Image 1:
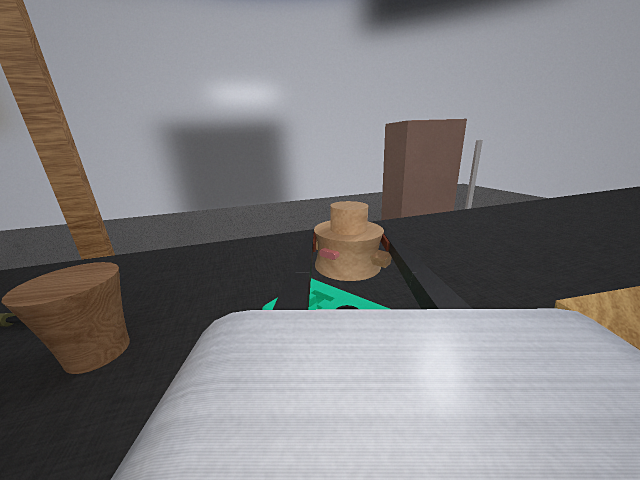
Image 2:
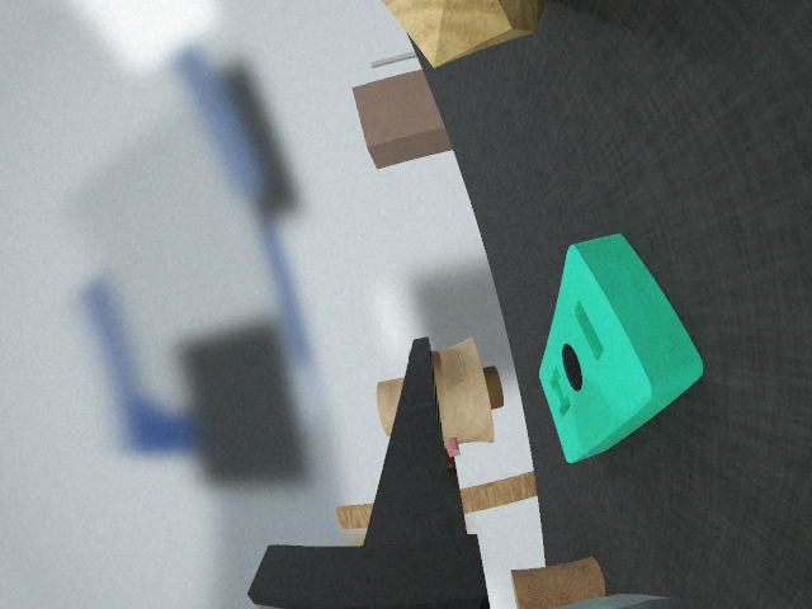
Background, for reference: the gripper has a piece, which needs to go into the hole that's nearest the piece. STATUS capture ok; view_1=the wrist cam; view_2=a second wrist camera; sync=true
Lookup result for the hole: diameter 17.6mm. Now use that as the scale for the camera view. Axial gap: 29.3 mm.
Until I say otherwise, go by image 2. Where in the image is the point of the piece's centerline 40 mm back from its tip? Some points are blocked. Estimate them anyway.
[395, 407]

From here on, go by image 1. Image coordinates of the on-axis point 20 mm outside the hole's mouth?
[347, 287]

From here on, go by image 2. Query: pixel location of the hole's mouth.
[571, 367]

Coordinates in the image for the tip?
[498, 386]

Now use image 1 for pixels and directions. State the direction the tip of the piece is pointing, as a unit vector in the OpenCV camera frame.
[0.01, 0.93, 0.36]

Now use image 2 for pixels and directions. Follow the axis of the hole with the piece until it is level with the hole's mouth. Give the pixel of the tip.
[569, 365]

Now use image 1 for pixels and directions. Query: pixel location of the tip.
[347, 273]

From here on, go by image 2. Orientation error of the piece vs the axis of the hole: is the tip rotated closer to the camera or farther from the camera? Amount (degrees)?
farther, 1°

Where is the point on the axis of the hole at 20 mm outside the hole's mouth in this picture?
[523, 382]

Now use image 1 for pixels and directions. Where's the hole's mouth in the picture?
[347, 313]

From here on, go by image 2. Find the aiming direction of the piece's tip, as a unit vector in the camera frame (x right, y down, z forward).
[0.97, -0.22, -0.10]

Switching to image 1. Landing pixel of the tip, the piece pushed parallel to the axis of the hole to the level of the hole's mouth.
[347, 311]

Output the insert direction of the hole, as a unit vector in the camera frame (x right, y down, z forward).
[0.04, 0.93, 0.36]

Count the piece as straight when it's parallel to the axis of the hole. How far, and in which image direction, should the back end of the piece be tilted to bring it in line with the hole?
2° to the left

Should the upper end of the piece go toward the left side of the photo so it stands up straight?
Yes
